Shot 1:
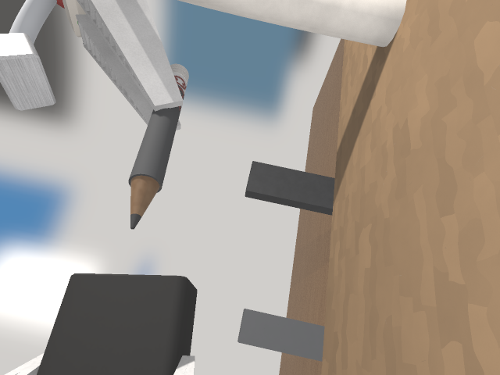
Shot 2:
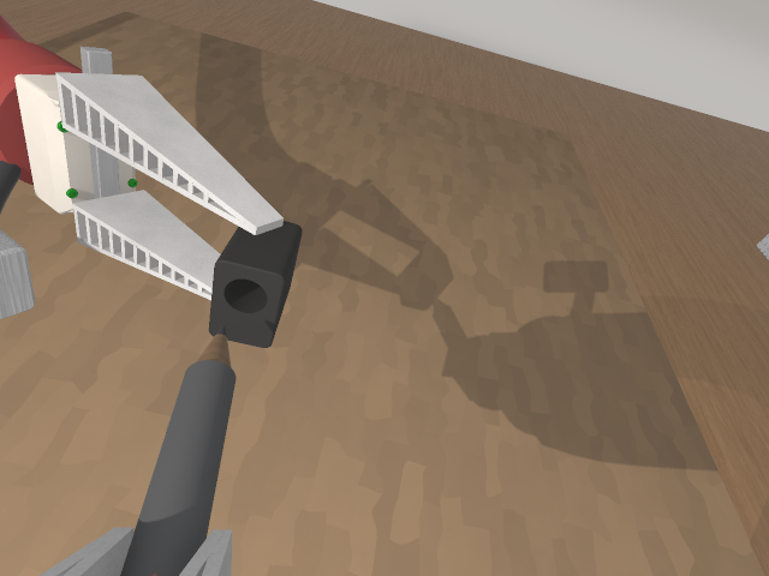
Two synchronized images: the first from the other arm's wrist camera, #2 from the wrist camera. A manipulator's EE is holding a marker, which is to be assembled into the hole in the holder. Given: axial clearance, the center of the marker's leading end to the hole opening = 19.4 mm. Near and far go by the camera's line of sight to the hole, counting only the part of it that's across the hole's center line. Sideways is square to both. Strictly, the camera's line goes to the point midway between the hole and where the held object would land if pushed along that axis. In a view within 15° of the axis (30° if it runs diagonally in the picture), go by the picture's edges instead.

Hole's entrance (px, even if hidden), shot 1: (123, 281)
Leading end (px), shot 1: (132, 228)
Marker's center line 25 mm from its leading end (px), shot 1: (146, 179)
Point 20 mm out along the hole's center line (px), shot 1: (136, 229)
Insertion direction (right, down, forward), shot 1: [-0.02, 0.86, -0.51]
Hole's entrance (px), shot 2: (245, 296)
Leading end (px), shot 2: (223, 327)
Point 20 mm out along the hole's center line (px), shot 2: (229, 332)
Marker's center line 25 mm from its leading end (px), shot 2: (208, 385)
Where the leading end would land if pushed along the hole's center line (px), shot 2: (239, 293)
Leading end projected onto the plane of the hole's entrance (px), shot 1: (119, 280)

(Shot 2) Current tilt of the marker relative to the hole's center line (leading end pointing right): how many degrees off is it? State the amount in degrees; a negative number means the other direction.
-8

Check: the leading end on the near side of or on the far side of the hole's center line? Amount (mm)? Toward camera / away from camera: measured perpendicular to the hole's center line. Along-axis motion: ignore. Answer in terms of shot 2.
0.3 mm to the near side

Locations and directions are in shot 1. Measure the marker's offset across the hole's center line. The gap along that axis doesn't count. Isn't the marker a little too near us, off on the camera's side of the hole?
Yes

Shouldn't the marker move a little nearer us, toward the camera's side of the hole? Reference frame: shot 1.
No
